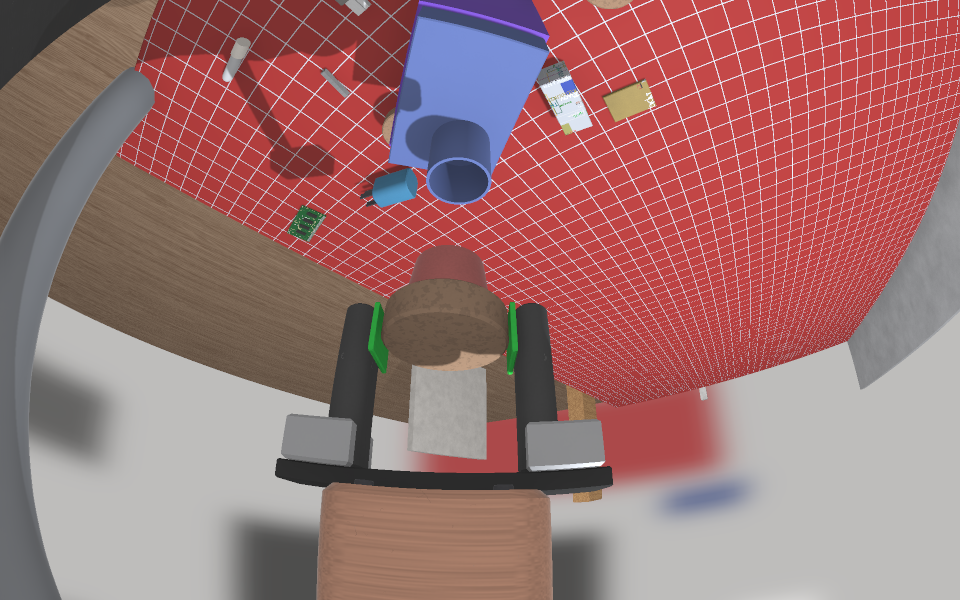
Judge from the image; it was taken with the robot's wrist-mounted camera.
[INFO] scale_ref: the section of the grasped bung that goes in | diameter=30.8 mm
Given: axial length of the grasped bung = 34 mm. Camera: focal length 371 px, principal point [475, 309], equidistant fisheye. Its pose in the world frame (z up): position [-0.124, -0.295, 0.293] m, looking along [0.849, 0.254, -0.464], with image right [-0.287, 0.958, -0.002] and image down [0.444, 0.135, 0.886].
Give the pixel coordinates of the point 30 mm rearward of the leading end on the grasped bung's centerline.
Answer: [445, 336]
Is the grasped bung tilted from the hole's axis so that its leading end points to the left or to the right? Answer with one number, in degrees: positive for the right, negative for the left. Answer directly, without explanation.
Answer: 1
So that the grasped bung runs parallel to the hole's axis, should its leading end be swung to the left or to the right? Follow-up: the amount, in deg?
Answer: left, 1°
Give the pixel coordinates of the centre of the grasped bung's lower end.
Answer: [449, 268]
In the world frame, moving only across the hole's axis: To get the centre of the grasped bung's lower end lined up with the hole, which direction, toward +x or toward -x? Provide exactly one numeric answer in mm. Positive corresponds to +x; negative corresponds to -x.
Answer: 16.3
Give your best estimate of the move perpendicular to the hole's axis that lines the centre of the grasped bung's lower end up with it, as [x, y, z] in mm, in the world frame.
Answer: [16.3, 5.8, 0.0]
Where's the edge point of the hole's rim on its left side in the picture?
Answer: [429, 181]
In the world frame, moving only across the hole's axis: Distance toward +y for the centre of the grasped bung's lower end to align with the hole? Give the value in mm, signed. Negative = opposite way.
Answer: 5.8
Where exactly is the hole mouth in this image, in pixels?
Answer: [458, 182]
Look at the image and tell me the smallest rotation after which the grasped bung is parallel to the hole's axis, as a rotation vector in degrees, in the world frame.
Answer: [-2, 6, 0]
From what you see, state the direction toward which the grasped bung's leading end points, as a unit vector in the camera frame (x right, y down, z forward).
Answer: [0.01, -0.83, 0.55]
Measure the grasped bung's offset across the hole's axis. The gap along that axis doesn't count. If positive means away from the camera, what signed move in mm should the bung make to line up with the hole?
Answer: +17.2 mm
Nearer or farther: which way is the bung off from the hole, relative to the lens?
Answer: Nearer
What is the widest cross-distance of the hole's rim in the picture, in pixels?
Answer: 59 px
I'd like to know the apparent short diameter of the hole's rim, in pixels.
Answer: 42 px
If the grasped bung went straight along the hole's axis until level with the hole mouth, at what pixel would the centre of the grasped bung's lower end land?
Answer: [455, 157]
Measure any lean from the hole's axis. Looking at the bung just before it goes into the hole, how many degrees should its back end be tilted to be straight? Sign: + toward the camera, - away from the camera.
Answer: -6°
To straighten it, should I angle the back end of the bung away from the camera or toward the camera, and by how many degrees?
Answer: Away from the camera, 6 degrees
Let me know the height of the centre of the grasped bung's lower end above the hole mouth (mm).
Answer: 67.5 mm
